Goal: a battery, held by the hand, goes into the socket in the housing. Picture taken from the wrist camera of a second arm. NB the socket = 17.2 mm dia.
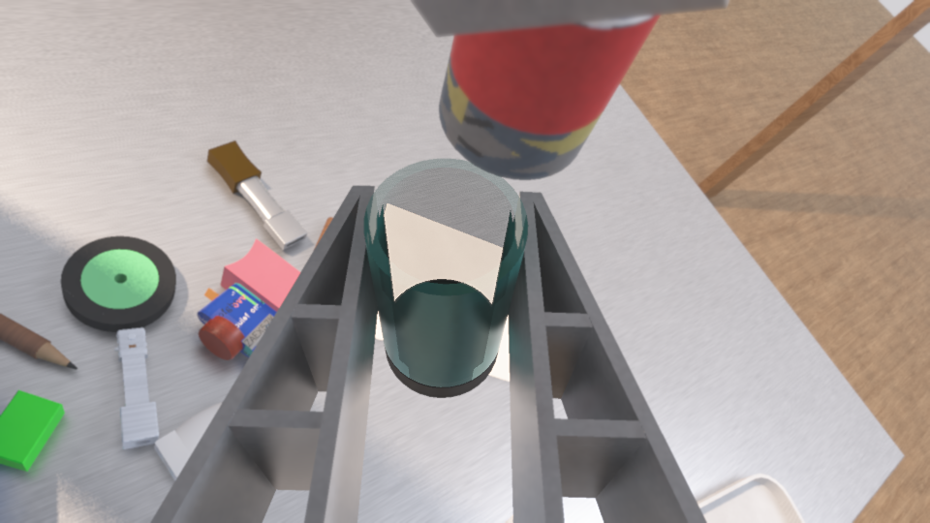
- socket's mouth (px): (446, 222)
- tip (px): (511, 120)
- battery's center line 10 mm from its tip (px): (543, 41)
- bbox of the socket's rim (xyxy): [376, 167, 515, 283]
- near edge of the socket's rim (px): (438, 283)
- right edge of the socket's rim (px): (515, 229)
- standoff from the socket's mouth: 18.5 mm
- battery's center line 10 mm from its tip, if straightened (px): (525, 34)
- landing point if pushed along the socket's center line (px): (494, 226)

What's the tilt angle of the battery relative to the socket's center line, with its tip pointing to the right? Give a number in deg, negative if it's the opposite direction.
-8.5

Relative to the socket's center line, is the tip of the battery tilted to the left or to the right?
left
